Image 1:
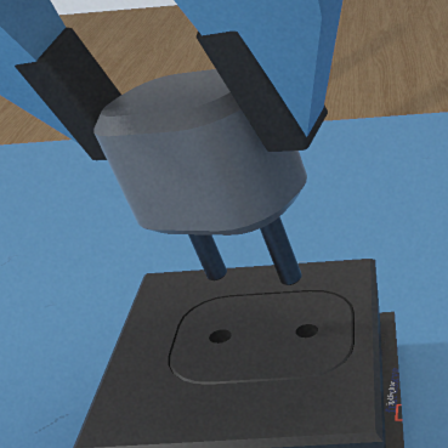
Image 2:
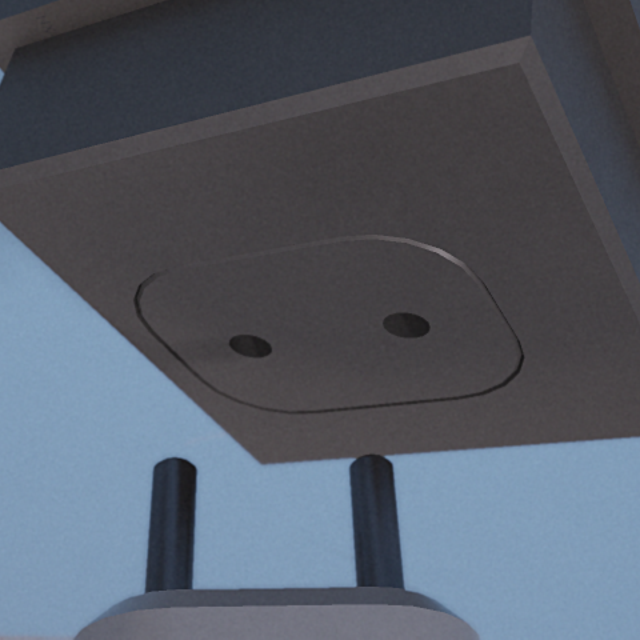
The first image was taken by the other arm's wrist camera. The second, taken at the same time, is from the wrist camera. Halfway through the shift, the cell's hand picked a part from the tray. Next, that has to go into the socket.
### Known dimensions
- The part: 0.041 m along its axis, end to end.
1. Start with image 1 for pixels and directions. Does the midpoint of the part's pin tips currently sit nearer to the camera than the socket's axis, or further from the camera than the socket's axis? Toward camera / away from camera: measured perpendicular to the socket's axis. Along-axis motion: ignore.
nearer
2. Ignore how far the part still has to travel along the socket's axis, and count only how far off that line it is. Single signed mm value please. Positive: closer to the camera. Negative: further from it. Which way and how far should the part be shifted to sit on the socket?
-4.4
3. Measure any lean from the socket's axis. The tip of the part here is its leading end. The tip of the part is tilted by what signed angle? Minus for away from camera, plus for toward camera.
+3°
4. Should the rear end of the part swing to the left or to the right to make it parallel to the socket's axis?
right
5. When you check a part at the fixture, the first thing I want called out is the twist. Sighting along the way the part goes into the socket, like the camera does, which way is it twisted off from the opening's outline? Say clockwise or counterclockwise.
clockwise
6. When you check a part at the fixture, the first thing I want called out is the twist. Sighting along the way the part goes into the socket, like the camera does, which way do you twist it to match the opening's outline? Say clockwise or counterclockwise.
counterclockwise
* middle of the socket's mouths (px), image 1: (263, 333)
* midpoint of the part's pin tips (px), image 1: (253, 278)
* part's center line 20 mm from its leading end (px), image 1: (218, 192)
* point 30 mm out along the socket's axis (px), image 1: (242, 212)
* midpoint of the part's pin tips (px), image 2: (273, 464)
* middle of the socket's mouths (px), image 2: (325, 336)
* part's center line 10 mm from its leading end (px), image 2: (274, 561)
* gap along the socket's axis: 17.1 mm
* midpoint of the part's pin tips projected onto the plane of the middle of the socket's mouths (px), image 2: (300, 316)
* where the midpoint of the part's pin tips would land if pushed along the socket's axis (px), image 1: (265, 345)
